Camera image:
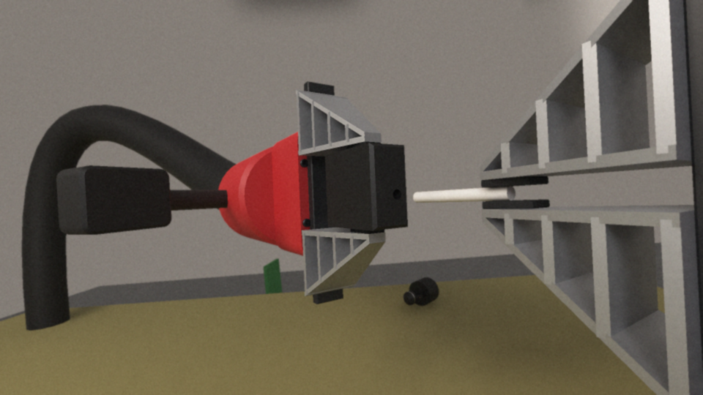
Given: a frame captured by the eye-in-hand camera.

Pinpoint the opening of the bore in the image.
(397, 194)
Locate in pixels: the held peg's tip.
(417, 197)
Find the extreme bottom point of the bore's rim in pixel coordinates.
(397, 199)
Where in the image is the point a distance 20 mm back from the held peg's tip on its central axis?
(456, 195)
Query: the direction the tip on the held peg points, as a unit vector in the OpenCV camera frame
[-0.52, 0.03, 0.86]
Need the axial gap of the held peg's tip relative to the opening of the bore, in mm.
10.9
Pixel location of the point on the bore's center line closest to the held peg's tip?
(414, 193)
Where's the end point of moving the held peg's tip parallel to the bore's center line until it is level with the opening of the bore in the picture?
(399, 198)
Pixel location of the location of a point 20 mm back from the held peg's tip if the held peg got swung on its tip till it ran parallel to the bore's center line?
(457, 195)
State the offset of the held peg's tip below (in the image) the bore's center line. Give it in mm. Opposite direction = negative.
1.6
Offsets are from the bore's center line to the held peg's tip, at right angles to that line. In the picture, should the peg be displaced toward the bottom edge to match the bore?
No
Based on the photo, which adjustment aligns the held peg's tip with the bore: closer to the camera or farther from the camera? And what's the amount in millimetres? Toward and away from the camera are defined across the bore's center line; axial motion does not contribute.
1.2 mm closer
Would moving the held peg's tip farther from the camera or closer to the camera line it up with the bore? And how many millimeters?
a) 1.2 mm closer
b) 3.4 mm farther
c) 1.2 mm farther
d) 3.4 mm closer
a
